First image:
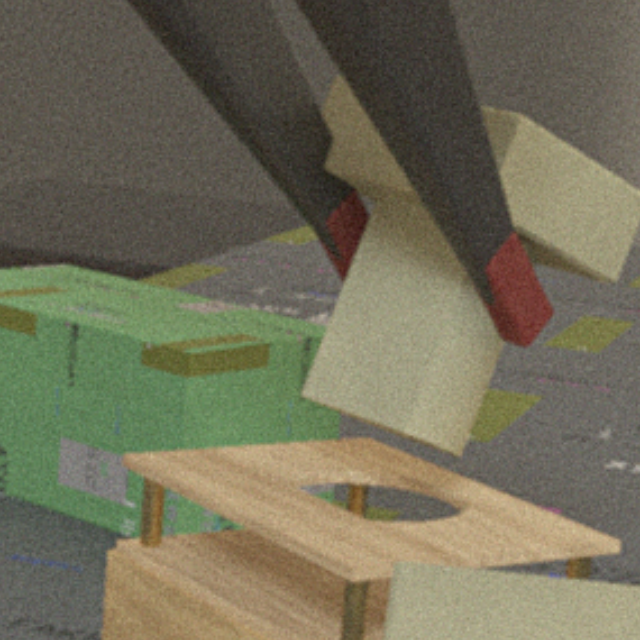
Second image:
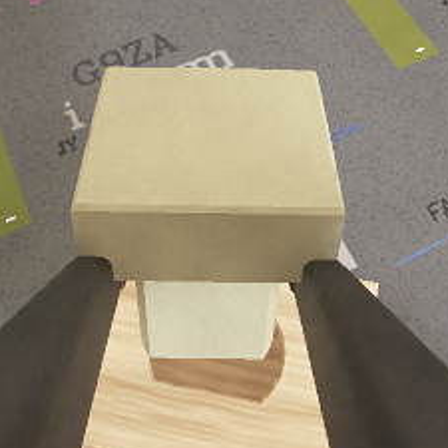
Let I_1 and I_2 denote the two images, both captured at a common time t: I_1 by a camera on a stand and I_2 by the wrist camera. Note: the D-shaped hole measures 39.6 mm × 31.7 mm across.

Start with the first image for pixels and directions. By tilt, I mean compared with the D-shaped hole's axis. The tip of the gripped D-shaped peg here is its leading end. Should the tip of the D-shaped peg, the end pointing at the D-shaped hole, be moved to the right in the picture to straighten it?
Yes
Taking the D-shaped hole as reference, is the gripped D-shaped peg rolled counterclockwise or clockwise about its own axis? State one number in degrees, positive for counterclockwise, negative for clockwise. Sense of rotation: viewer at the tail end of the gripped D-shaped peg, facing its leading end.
13
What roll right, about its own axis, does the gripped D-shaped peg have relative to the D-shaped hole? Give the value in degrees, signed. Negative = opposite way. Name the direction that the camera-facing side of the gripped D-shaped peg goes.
13
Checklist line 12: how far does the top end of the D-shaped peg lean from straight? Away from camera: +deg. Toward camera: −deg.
14°
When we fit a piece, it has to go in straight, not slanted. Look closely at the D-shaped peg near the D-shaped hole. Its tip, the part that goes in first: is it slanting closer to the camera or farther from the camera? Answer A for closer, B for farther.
A
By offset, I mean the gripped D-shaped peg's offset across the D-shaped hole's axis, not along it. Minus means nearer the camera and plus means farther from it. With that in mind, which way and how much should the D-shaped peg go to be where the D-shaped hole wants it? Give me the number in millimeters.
-3 mm
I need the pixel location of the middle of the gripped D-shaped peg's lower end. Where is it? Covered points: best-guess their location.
(380, 425)
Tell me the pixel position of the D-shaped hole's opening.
(371, 495)
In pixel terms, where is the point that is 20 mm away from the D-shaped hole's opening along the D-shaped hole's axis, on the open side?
(380, 405)
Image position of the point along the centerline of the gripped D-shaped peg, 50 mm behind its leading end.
(463, 210)
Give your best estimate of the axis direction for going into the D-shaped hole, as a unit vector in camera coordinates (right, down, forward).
[-0.07, 0.98, 0.18]
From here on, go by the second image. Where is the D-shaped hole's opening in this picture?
(215, 351)
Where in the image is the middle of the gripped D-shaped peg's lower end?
(206, 328)
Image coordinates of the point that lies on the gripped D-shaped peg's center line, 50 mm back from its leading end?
(208, 191)
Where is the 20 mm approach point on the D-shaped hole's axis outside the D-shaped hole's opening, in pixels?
(212, 331)
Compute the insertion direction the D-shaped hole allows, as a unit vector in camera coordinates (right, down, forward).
[0.02, 0.48, 0.88]
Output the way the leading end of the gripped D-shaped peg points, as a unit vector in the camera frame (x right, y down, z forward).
[-0.04, 0.76, 0.65]
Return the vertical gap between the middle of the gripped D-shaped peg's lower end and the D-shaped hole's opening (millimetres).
15 mm
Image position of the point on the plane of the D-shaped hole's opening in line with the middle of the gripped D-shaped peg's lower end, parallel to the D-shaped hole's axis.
(209, 342)
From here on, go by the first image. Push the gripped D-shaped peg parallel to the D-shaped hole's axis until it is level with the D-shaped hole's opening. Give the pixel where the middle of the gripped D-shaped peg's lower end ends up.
(374, 492)
